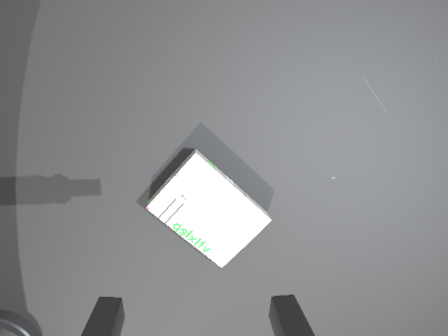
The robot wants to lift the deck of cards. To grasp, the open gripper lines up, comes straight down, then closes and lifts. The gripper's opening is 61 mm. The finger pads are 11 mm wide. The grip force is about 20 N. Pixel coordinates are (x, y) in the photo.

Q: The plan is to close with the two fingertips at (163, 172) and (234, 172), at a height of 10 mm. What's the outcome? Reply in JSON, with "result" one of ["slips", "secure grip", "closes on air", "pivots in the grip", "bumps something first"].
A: {"result": "slips"}
